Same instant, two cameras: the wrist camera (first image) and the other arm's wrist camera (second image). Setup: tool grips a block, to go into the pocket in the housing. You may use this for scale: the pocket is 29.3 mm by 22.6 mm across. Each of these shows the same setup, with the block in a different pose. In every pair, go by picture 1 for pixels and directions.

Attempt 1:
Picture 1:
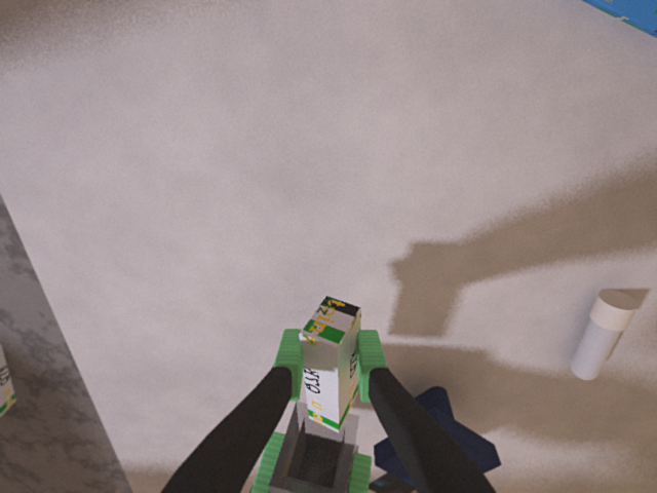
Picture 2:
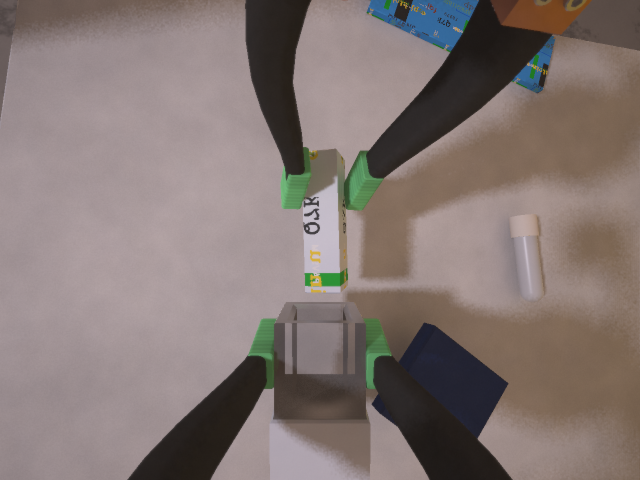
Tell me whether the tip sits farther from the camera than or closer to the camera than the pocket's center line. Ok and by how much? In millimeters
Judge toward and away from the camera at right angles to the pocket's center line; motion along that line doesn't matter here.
18 mm farther
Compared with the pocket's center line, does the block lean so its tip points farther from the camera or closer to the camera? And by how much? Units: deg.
0°
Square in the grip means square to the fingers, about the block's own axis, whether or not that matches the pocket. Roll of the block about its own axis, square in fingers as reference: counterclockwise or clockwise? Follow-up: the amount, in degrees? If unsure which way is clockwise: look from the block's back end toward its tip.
26° clockwise
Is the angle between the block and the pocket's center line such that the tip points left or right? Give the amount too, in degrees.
2° right
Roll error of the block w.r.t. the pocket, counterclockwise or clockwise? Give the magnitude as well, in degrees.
13° clockwise
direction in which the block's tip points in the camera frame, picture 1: [0.03, 0.80, 0.60]

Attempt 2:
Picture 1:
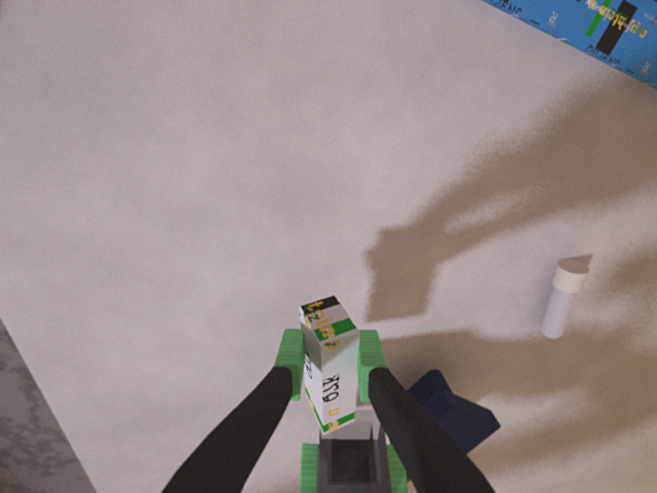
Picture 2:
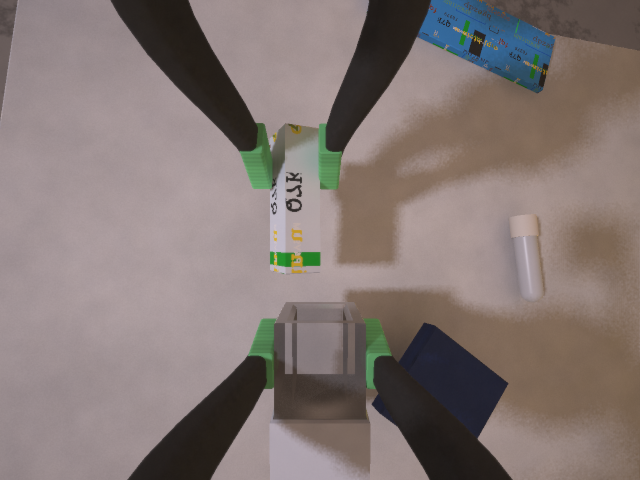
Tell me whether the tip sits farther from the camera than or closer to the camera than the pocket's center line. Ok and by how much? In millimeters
12 mm farther
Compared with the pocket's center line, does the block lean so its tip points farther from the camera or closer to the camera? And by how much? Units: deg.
1° closer
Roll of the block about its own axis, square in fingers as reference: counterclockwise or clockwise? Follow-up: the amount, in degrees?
25° counterclockwise
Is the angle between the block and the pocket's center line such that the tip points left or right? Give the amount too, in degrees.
0°
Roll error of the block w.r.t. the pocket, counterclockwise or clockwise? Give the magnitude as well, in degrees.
25° counterclockwise
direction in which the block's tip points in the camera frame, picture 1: [0.01, 0.82, 0.58]

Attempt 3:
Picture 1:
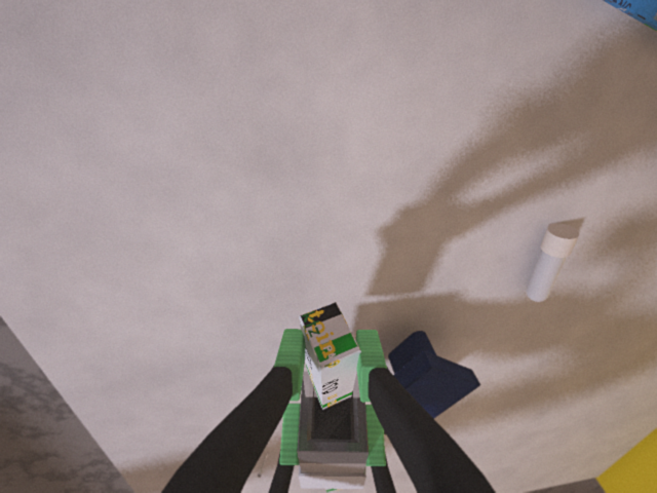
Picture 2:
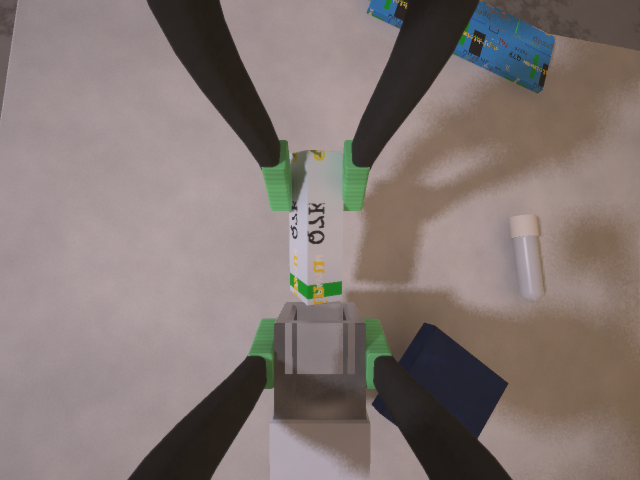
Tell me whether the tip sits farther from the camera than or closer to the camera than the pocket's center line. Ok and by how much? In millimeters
12 mm farther
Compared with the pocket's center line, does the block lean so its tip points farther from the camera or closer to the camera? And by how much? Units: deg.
9° farther
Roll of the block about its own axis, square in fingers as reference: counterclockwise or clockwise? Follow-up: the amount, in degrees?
24° counterclockwise
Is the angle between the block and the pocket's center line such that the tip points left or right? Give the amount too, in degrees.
0°
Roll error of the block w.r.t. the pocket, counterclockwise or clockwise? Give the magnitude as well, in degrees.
24° counterclockwise
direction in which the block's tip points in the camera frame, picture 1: [0.00, 0.60, 0.80]

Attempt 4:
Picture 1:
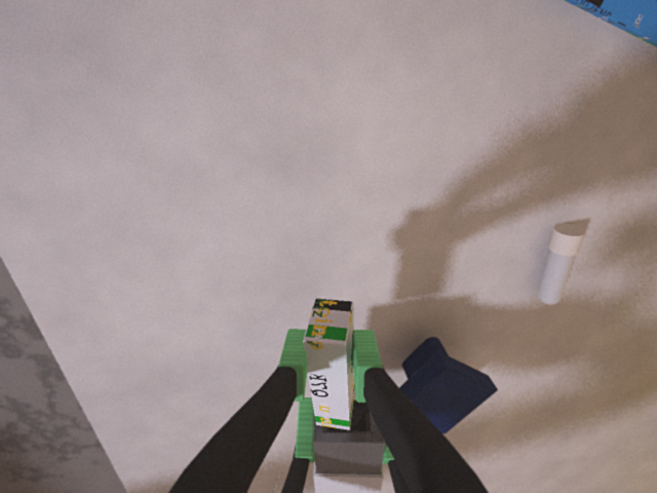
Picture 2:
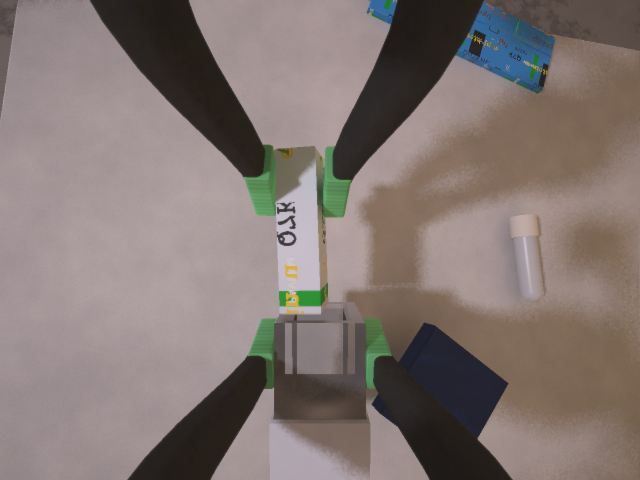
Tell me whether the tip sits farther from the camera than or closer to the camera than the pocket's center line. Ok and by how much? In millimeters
3 mm closer
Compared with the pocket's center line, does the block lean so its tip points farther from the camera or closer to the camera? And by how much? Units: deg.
0°
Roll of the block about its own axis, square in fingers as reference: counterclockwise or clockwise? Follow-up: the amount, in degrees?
9° clockwise
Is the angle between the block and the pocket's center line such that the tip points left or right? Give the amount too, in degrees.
2° right
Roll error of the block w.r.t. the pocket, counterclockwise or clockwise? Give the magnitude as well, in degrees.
9° clockwise
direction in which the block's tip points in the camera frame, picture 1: [0.06, 0.79, 0.60]

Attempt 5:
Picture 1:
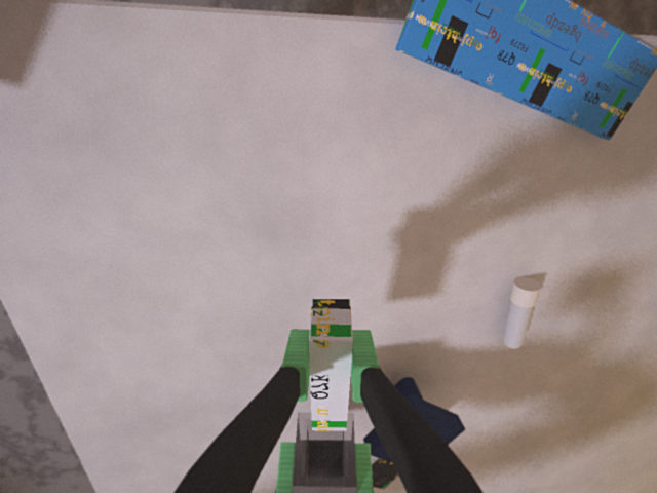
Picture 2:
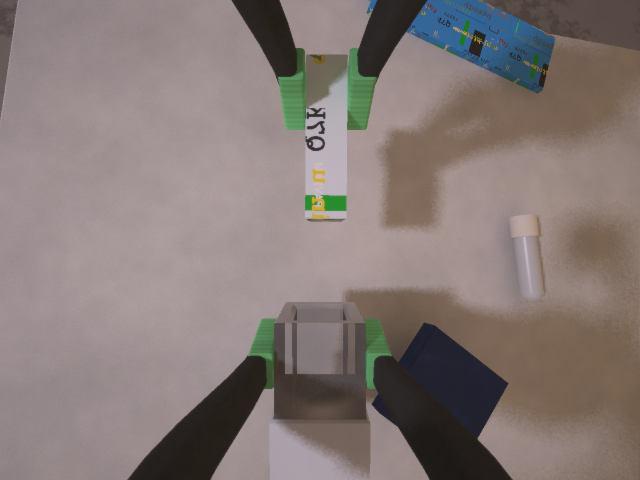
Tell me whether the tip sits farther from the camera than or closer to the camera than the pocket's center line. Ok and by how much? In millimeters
0 mm
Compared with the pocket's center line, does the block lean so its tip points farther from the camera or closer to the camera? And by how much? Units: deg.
0°
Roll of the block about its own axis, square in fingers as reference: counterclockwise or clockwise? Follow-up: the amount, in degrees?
0°
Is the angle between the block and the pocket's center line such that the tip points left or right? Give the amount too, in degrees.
0°
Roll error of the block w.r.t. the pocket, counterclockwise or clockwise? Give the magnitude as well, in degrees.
0°
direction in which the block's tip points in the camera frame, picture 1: [-0.01, 0.82, 0.57]

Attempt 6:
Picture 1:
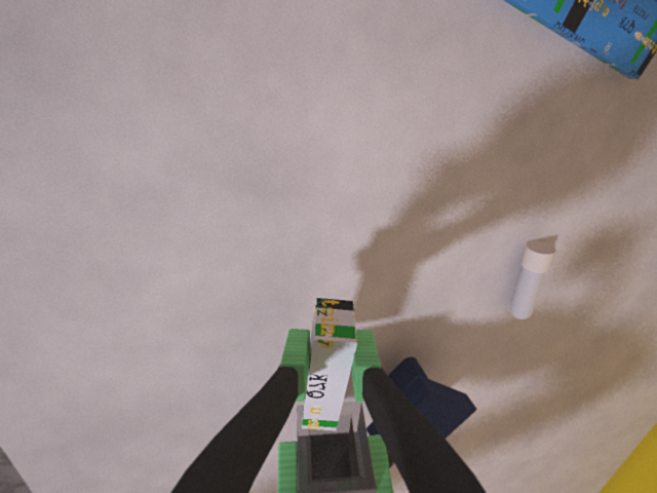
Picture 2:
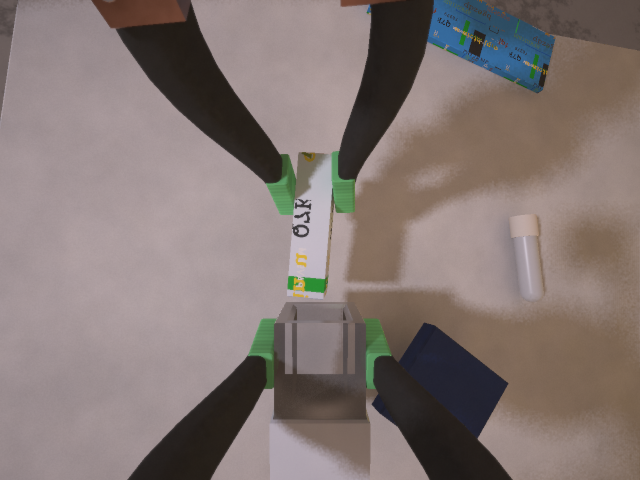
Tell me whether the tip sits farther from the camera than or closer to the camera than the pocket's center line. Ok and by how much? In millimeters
15 mm farther
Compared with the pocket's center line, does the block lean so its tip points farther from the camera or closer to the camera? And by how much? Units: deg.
1° closer
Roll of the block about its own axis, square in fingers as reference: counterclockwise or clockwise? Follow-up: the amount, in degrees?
0°
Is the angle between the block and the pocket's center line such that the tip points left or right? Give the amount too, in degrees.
4° left
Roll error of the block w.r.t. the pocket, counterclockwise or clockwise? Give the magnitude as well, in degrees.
5° clockwise
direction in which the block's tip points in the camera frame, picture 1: [-0.11, 0.81, 0.58]
